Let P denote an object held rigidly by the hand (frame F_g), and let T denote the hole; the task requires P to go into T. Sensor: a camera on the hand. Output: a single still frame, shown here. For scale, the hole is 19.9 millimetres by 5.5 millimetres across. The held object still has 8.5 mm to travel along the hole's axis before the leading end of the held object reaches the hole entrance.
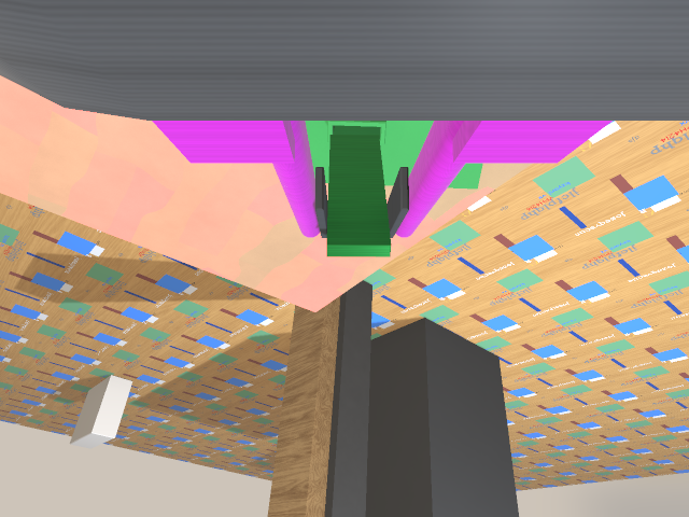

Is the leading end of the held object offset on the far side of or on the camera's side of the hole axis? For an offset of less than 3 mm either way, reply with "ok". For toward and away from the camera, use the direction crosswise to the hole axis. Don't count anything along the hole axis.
ok

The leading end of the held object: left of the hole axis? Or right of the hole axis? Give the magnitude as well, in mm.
Left, 0.6 mm

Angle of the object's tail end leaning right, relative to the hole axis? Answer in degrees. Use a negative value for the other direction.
3.8

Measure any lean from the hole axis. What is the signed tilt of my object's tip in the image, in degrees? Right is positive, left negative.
-3.8°

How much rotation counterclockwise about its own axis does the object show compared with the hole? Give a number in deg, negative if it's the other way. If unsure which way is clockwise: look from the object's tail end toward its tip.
0.3

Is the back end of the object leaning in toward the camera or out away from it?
away

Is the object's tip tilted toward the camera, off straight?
Yes.
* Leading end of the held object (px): [354, 140]
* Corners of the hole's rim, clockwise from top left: [332, 125], [380, 127], [380, 139], [332, 138]
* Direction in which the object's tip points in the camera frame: [0.00, -0.69, 0.72]
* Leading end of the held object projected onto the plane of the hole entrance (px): [355, 131]
